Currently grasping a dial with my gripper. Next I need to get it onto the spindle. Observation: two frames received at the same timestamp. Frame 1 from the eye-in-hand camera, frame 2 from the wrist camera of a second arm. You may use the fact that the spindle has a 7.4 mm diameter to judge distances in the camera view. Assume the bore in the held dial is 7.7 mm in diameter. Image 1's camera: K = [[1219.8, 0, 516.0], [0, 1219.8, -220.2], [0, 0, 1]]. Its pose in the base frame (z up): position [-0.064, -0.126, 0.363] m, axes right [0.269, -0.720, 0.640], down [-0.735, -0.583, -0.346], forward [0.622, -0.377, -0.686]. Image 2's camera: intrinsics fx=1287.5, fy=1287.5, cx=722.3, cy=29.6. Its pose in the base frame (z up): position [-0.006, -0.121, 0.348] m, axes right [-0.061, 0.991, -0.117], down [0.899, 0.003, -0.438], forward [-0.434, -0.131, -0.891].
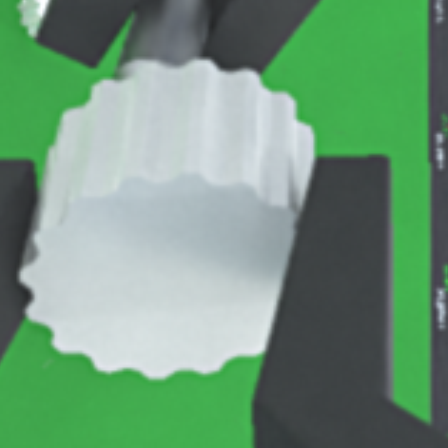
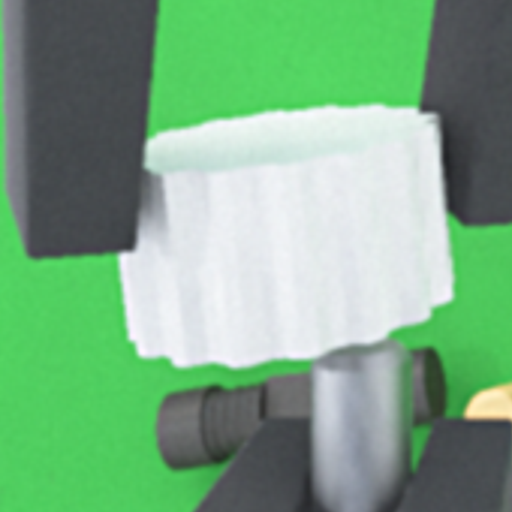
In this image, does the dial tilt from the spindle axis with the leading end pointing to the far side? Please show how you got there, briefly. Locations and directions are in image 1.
Leading end at [184, 161]
10 mm back along its center line: [176, 245]
If it were straight, that would be at [163, 249]
The difference has a component of 5.8 px to the near side
At about 7.95 px/mm, that's 5.8 / 7.95 = 0.7 mm
Its rear end leans asin(0.7 / 10) = 4° that way, so its leading end points to the far side
=> yes
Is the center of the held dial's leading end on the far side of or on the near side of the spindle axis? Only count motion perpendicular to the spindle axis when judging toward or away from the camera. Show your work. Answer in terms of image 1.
Image 1: leading end at [184, 161], spindle at [149, 96]
Image 2: leading end at [298, 307], spindle at [362, 345]
Let g be the gap along the axis, d the offset away from image 1's camera, and s the offset to the right in image 1
s ≈ 4.6 mm
In image 1 it looks 4.9 mm out along the axis: 0.71 g + 0.7 d - 0.02 s = 4.9
In image 2 it looks 3.2 mm out along the axis: 0.97 g + 0.25 d - 0.01 s = 3.2
Solving: g = 2.0 mm, d = 5.1 mm
=> far side
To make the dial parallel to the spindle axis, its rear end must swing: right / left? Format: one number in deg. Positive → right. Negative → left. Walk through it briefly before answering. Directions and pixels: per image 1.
Leading end at [184, 161]
10 mm back along its center line: [176, 245]
If it were straight, that would be at [163, 249]
The difference has a component of 11.1 px right
At about 11.82 px/mm, that's 11.1 / 11.82 = 0.9 mm
Its rear end leans asin(0.9 / 10) = 5° that way, so its leading end points left
=> -5
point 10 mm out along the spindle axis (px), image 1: [125, 181]
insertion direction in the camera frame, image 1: [-0.06, -0.49, 0.87]
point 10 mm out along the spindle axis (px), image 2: [361, 214]
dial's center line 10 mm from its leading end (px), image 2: [284, 183]
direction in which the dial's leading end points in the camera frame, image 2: [0.07, 0.99, 0.12]
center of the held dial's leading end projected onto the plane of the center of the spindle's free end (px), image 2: [298, 334]
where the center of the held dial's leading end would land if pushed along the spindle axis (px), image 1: [188, 144]
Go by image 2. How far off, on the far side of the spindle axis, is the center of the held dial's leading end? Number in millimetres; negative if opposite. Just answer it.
5.0
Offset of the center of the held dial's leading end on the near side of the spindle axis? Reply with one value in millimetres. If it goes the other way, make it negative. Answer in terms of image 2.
-5.0
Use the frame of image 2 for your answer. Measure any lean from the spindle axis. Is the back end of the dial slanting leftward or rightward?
It slants leftward.
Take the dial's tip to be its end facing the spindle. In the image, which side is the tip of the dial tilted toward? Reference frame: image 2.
Right
